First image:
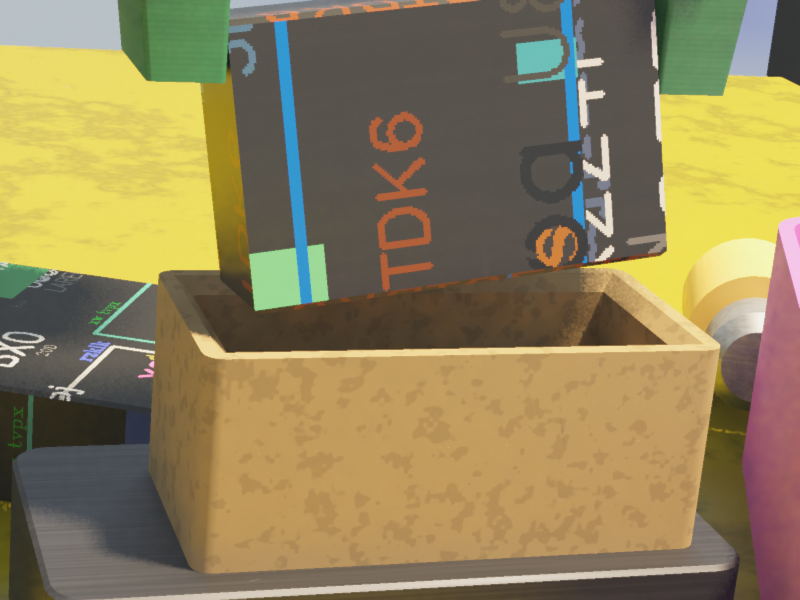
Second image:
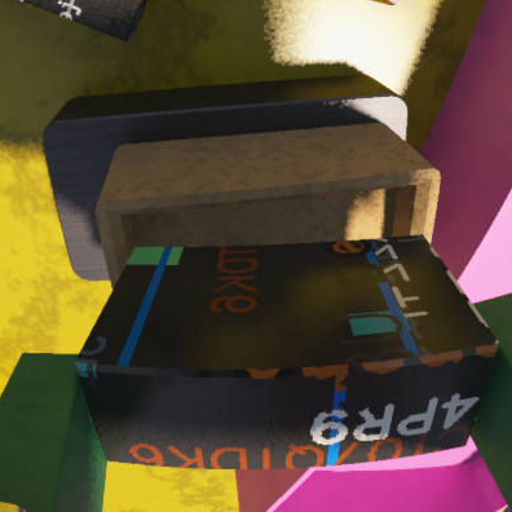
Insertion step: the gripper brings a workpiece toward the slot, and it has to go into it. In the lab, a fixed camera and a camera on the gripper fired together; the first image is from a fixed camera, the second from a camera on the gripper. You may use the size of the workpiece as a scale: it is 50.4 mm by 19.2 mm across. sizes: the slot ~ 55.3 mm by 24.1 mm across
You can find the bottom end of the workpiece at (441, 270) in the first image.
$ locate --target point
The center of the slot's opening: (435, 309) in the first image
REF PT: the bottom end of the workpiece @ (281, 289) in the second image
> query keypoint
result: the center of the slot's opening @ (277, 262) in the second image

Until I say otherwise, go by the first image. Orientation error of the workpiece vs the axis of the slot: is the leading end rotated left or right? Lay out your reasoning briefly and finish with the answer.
Leading end at (441, 270)
30 mm back along its center line: (422, 20)
If it were straight, that would be at (466, 23)
The difference has a component of 44.4 px left
At about 8.61 px/mm, that's 44.4 / 8.61 = 5.2 mm
Its back end leans asin(5.2 / 30) = 10° that way, so its leading end points right
Answer: right
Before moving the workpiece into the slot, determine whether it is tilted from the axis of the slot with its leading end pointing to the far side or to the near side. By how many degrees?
near side, 5 deg
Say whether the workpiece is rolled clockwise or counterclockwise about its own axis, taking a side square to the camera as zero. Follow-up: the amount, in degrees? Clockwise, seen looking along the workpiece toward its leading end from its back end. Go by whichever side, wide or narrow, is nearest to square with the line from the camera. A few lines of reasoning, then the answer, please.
Across its leading end, its midline runs from (243, 299) to (629, 243)
Square to the camera, that would run from (239, 286) to (645, 254)
So it's rolled about 17° counterclockwise
Answer: counterclockwise, 17 deg
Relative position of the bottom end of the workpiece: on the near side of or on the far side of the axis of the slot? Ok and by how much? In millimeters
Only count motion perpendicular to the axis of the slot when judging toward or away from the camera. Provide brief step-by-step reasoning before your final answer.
The first image: leading end at (441, 270), slot at (435, 309)
The second image: leading end at (281, 289), slot at (277, 262)
Let g be the gap along the axis, d the offset away from the first image's camera, and s the offset to the right in the first image
s ≈ 0.4 mm
In the first image it looks 4.7 mm out along the axis: 0.95 g + 0.31 d = 4.7
In the second image it looks 5.0 mm out along the axis: 0.61 g - 0.67 d + 0.43 s = 5.0
Solving: g = 5.6 mm, d = -2.1 mm
Answer: near side, 2.1 mm
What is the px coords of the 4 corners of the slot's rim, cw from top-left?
(193, 279), (605, 277), (682, 339), (234, 346)
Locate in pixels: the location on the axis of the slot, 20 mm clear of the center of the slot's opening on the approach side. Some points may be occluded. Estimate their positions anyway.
(450, 150)
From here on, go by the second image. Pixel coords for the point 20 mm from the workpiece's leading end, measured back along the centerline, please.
(286, 361)
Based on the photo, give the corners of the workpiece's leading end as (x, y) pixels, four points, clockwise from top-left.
(140, 248), (417, 236), (408, 318), (152, 329)
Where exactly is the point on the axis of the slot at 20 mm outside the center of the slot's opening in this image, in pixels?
(299, 336)
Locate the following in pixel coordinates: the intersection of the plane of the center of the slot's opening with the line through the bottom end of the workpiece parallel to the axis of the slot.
(276, 271)
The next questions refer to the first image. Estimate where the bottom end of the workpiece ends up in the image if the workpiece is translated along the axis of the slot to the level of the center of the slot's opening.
(437, 314)
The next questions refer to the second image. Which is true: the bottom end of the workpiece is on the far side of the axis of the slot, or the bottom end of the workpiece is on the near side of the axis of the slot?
far side
